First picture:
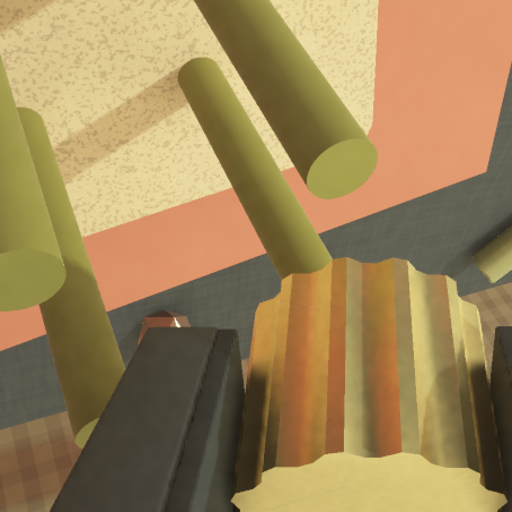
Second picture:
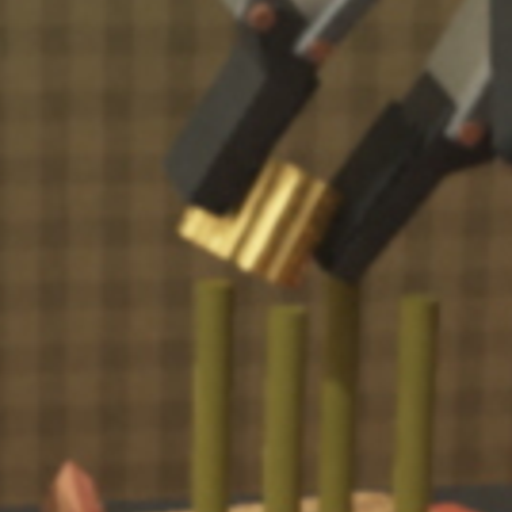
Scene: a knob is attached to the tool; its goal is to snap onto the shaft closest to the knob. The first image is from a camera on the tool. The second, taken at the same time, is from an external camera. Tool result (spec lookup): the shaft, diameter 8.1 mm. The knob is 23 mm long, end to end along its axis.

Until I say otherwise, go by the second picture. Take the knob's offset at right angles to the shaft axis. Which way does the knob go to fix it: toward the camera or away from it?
Away from the camera, 8.5 mm.
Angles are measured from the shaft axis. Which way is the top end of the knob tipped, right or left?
It's tipped right.
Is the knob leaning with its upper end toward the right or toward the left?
Its upper end is leaning toward the right.
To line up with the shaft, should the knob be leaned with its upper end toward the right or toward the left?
Its upper end should be leaned toward the left.
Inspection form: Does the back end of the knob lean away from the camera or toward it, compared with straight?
The back end leans 7.4° away from the camera.
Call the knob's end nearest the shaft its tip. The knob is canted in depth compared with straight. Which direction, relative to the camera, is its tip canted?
Toward the camera
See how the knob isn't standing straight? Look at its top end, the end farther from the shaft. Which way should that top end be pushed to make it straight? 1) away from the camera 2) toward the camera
2
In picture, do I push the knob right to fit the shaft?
No
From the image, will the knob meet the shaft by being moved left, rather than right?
Yes
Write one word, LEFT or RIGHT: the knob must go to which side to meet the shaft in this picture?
LEFT
